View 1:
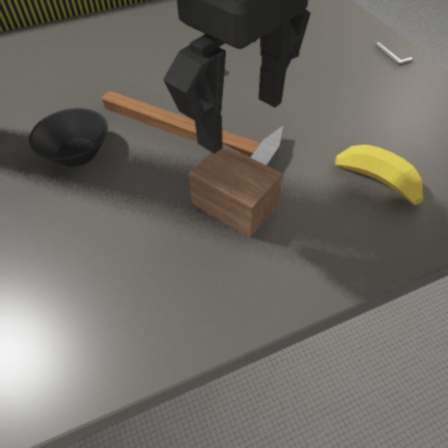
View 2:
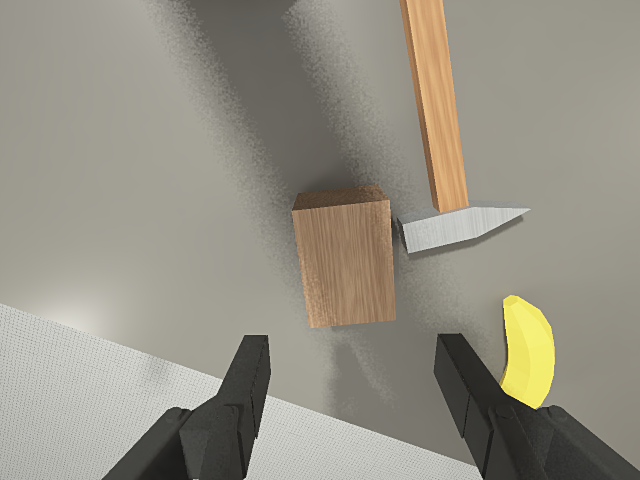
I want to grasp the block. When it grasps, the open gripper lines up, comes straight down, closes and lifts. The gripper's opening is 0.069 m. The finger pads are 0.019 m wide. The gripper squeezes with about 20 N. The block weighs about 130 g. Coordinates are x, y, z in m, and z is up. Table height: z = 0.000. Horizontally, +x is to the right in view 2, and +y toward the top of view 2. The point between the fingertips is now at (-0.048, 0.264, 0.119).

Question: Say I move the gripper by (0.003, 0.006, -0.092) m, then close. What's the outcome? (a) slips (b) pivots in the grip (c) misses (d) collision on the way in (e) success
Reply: e

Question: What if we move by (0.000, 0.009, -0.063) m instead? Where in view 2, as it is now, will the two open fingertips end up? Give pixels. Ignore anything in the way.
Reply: (285, 272) and (404, 271)

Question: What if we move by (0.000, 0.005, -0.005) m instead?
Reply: (270, 337) and (432, 336)
